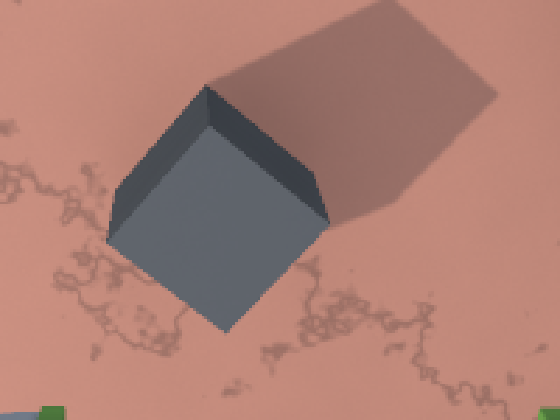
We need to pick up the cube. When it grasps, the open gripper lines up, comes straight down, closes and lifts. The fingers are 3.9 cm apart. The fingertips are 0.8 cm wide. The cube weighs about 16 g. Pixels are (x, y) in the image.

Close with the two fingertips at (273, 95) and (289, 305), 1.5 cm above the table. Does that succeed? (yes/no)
no
